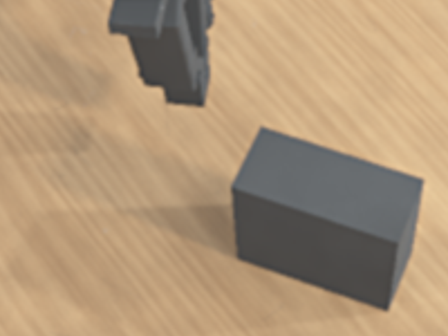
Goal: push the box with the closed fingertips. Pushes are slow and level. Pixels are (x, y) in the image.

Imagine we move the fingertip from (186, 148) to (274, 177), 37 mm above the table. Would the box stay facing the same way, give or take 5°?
Yes
